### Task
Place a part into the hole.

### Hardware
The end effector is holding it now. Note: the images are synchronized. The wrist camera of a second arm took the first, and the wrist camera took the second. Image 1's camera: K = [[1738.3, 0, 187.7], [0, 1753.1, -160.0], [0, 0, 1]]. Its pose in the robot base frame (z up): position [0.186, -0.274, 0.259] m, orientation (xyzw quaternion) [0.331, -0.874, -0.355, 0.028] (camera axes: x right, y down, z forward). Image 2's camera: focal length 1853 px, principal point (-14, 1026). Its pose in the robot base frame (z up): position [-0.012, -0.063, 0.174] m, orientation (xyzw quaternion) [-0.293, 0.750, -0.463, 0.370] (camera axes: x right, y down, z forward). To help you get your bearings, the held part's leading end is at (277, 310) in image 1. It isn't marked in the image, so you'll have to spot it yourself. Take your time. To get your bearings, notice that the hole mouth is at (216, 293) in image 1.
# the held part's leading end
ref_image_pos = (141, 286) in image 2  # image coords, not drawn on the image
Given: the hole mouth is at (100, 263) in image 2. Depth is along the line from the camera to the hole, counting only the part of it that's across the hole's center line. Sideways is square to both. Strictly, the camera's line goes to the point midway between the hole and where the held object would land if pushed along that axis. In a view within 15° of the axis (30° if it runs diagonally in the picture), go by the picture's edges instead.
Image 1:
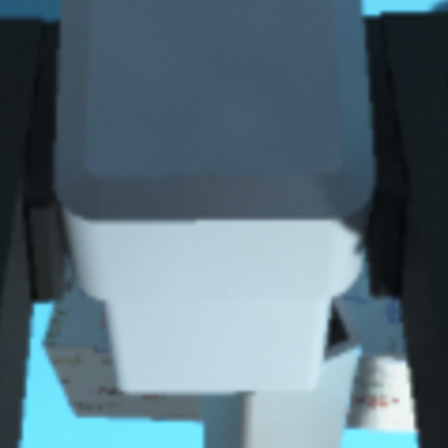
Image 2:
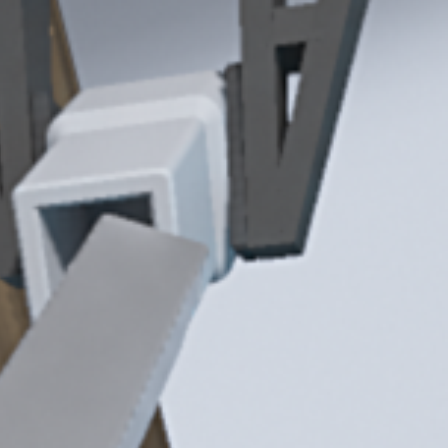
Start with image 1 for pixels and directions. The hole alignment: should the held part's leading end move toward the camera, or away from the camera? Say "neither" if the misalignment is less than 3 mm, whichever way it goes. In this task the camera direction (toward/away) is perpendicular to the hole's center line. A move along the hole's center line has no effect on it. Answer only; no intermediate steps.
neither

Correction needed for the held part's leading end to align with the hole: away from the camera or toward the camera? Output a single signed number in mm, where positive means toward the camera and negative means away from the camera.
+1

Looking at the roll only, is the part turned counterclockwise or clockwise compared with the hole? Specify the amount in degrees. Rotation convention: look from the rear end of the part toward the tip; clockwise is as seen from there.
Clockwise, 23°

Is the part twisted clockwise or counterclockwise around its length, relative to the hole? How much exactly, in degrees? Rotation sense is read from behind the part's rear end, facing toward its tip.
Clockwise, 23°

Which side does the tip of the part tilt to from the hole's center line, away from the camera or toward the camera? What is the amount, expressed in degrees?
Toward, 1°

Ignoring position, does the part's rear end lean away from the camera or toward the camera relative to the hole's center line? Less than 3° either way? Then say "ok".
ok
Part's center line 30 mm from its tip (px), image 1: (270, 421)
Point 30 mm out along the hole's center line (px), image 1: (218, 416)
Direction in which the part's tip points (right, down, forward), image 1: [-0.02, -0.56, -0.83]
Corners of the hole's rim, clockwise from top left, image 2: (36, 210), (149, 196), (162, 315), (53, 327)
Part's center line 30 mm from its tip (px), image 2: (77, 406)
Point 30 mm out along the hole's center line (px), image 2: (31, 369)
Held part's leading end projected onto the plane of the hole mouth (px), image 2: (152, 266)
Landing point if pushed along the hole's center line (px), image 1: (279, 281)
